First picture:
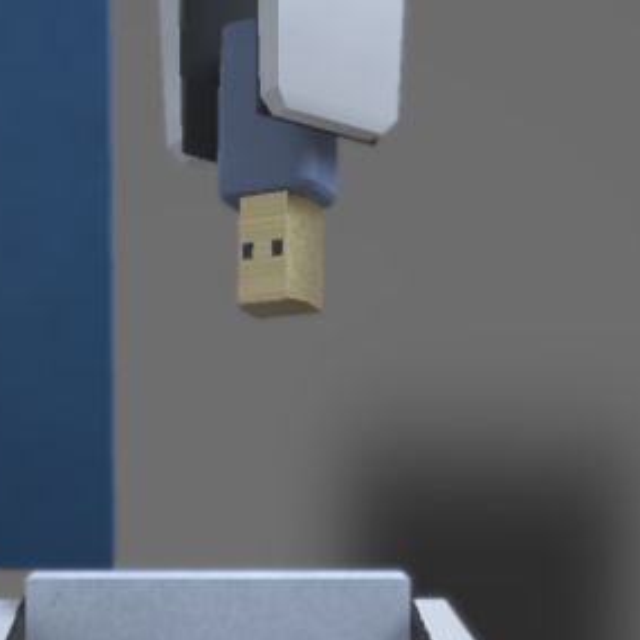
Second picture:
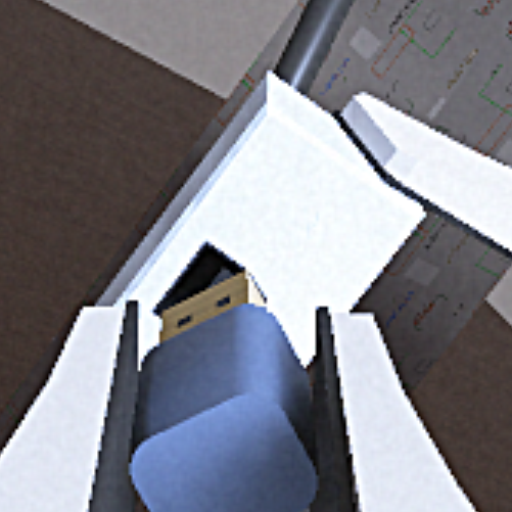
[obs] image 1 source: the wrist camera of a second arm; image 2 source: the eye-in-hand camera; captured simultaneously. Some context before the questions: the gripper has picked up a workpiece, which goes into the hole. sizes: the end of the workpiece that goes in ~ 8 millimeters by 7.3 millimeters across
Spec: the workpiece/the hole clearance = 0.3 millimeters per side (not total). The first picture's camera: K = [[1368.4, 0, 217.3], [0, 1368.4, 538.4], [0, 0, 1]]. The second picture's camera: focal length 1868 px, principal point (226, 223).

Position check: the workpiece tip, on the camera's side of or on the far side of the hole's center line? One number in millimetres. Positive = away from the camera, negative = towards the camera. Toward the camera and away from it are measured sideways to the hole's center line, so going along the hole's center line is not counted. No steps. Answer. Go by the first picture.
2.7

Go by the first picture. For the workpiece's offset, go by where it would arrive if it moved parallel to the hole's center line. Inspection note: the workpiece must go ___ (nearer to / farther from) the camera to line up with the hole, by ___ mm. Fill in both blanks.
Nearer to, 2.7 mm

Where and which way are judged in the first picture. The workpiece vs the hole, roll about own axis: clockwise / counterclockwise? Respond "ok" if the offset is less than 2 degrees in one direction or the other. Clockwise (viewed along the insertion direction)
clockwise

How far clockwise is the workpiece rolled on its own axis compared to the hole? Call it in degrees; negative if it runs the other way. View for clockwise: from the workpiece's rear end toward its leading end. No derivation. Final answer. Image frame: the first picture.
27

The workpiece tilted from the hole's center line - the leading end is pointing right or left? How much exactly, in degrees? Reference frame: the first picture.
1 degree left

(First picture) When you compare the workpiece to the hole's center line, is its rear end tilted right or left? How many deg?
1 degree right

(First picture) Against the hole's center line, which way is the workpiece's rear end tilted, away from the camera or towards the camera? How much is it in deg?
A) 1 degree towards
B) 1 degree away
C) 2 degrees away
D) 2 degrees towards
D

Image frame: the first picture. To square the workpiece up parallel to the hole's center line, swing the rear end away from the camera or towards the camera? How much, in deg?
2 degrees away
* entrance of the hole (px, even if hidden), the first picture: (208, 581)
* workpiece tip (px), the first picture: (275, 309)
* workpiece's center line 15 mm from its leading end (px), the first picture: (277, 175)
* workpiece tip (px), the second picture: (224, 326)
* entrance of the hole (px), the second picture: (213, 300)
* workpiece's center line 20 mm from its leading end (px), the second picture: (224, 415)
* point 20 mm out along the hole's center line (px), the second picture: (203, 368)
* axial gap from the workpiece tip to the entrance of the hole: 30.0 mm
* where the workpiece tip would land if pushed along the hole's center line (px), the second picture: (236, 229)
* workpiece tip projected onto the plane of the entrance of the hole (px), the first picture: (277, 582)

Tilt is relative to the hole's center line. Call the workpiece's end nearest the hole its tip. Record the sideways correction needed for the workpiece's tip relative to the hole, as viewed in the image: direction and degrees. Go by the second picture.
Right, 2°

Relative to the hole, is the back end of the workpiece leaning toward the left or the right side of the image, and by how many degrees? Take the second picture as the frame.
Toward the right side, 2 degrees
